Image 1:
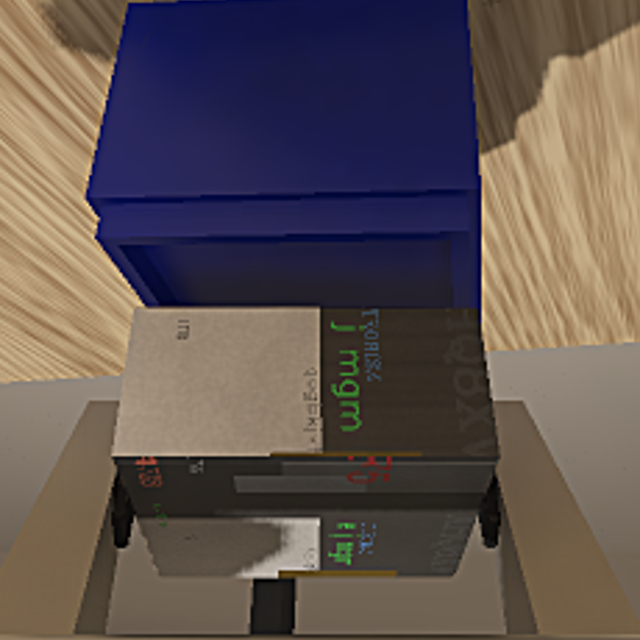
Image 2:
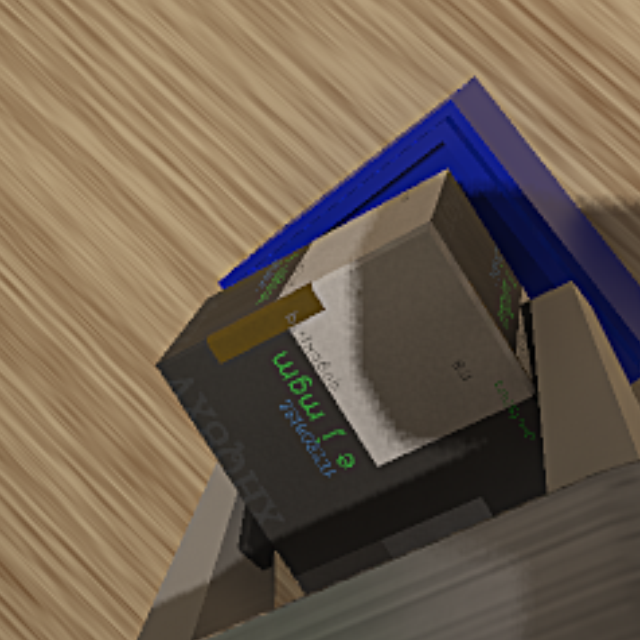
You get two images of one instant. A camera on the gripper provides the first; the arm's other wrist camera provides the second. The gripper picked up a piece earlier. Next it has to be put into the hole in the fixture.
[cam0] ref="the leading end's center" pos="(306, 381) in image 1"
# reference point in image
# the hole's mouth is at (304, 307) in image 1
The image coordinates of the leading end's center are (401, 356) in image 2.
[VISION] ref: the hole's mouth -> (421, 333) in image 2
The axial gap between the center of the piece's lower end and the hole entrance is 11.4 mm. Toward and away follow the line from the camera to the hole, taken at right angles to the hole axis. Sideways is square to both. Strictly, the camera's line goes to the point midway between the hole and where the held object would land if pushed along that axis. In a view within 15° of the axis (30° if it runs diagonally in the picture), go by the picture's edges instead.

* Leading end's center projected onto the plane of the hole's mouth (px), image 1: (309, 310)
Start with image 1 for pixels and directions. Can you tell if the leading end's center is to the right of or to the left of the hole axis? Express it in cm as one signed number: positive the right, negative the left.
0.09
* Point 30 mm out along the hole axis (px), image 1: (293, 509)
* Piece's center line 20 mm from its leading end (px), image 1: (306, 518)
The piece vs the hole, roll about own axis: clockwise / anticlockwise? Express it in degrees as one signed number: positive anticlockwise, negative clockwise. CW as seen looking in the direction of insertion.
-8.2
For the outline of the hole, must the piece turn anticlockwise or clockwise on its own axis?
Anticlockwise
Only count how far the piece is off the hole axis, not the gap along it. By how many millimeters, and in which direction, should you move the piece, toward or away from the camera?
1.3 mm toward the camera
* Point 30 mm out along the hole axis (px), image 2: (385, 416)
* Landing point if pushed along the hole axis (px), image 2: (414, 329)
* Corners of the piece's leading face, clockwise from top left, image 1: (139, 306), (472, 306), (438, 440), (173, 440)
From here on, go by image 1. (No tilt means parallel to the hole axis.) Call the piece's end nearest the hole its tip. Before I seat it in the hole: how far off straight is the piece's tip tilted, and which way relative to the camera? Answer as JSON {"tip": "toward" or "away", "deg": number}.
{"tip": "away", "deg": 7.6}
